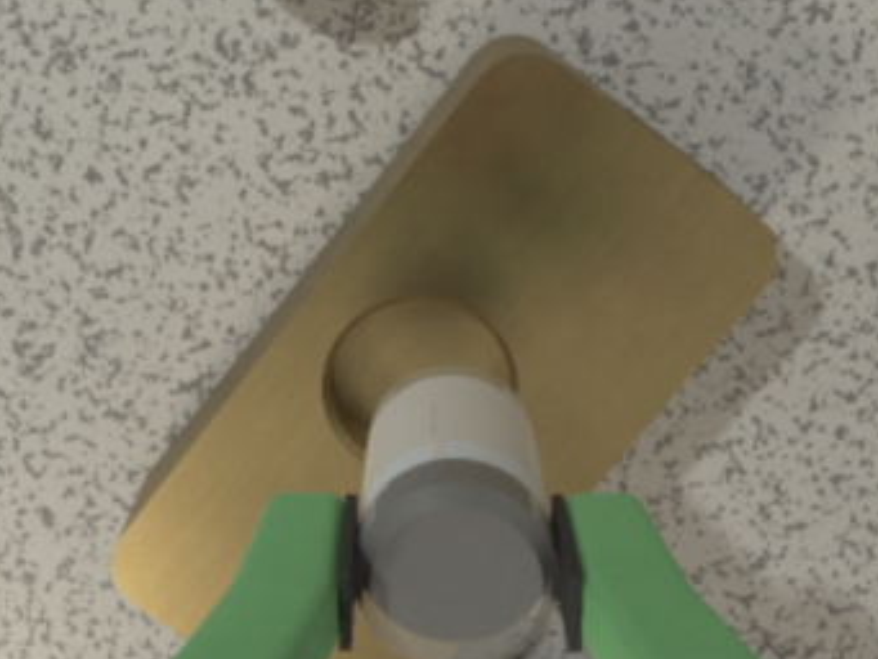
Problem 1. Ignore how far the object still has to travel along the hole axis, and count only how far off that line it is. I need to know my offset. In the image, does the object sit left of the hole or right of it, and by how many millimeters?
Right of it, 4.4 mm
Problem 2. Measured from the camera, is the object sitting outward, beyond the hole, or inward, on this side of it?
Inward
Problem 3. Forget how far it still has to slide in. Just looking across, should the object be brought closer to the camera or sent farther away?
farther away
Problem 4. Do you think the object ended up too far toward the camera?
Yes
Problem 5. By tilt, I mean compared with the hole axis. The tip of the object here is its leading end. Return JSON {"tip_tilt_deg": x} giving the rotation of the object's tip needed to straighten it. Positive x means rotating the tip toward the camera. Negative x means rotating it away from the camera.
{"tip_tilt_deg": 2}
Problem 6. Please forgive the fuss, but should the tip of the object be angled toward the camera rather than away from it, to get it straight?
Yes
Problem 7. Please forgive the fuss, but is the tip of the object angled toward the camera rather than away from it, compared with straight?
No
